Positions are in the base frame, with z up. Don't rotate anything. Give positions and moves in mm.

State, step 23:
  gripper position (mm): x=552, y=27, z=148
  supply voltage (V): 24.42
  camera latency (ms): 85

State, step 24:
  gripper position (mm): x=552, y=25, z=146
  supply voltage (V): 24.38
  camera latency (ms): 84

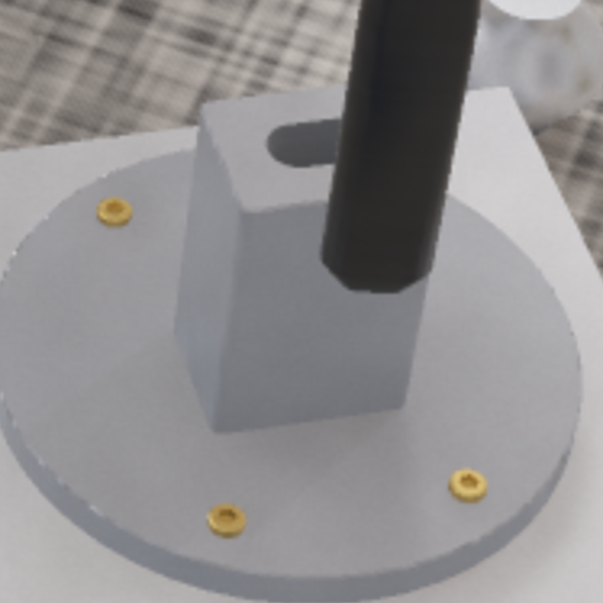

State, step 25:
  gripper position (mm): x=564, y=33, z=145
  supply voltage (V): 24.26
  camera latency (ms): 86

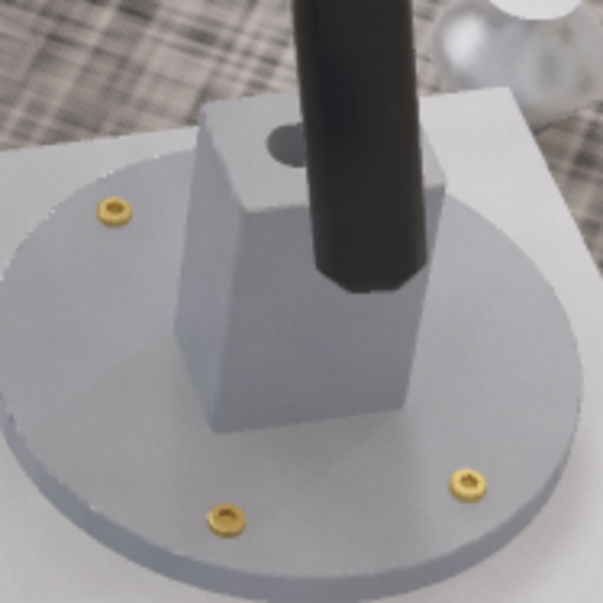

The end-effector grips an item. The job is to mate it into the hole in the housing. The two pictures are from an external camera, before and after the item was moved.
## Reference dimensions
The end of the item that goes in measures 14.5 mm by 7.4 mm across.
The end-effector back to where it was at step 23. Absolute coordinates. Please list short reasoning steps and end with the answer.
Now at x=564, y=33, z=145
Move by x=-12, y=-6, z=3
x: 564 - 12 = 552
y: 33 - 6 = 27
z: 145 + 3 = 148
Answer: x=552, y=27, z=148
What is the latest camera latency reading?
86 ms
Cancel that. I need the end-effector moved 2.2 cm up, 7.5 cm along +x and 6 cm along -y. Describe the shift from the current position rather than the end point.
x=75, y=-60, z=22
